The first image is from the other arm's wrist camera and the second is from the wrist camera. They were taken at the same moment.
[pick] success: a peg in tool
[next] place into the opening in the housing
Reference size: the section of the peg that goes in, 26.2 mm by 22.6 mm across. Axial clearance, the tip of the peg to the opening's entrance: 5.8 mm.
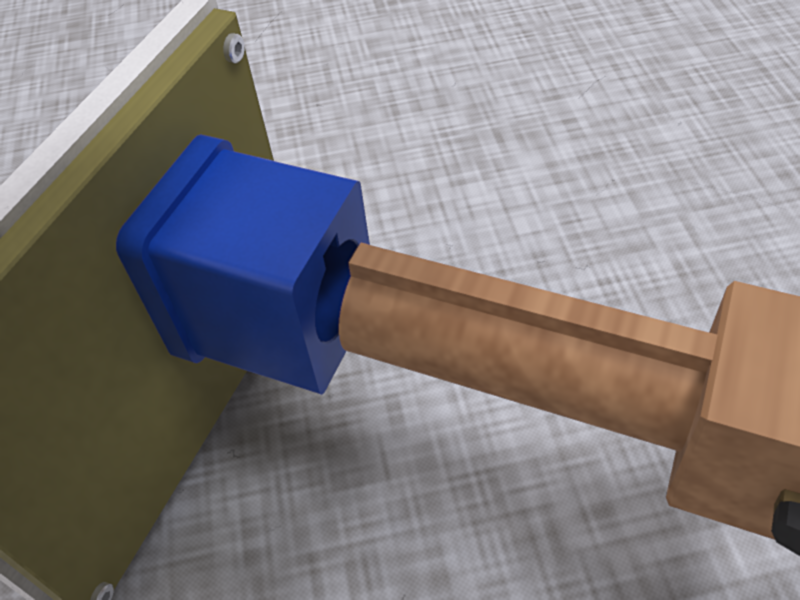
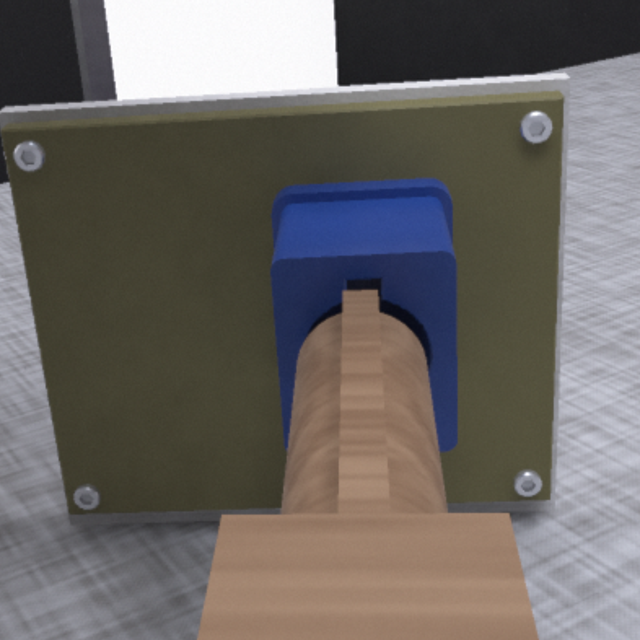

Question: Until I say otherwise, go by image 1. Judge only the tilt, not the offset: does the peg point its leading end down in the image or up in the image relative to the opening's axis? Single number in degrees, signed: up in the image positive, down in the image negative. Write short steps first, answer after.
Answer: Leading end at (362, 300)
50 mm back along its center line: (594, 365)
If it were straight, that would be at (594, 365)
The difference has a component of 0.0 px up in the image
At about 5.12 px/mm, that's 0.0 / 5.12 = 0.0 mm
Its tail end leans asin(0.0 / 50) = 0° that way
So: 0

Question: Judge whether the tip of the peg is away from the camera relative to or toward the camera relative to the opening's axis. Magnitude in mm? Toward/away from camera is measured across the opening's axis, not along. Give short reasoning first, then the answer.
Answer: Image 1: leading end at (362, 300), opening at (339, 291)
Image 2: leading end at (361, 370), opening at (366, 358)
Let g be the gap along the axis, d the offset away from image 1's camera, and s the offset downward in image 1
s ≈ 0.5 mm
In image 1 it looks 5.1 mm out along the axis: 0.93 g + 0.36 d = 5.1
In image 2 it looks 2.0 mm out along the axis: 0.42 g + 0.74 d + 0.52 s = 2.0
Solving: g = 5.9 mm, d = -1.0 mm
So: 1.0 mm toward

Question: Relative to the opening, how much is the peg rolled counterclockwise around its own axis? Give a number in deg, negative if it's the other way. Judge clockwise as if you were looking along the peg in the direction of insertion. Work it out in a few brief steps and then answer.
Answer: Across its leading end, its midline runs from (340, 339) to (382, 263)
Matched to the opening, that would run from (340, 340) to (382, 262)
So it's rolled about 2° clockwise
So: -2

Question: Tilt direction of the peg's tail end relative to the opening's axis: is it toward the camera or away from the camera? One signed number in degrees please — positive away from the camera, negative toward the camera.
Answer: 0

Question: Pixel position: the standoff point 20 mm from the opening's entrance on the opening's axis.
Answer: (426, 315)

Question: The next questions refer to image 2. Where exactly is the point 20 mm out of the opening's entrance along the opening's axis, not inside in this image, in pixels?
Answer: (368, 410)

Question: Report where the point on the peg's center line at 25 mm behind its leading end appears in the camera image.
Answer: (362, 440)

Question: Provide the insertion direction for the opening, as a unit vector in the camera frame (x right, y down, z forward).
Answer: [0.06, -0.42, 0.91]

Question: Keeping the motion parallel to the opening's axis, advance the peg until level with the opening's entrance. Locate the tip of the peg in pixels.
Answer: (361, 356)

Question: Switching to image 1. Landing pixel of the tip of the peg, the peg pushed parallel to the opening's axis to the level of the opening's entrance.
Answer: (337, 293)
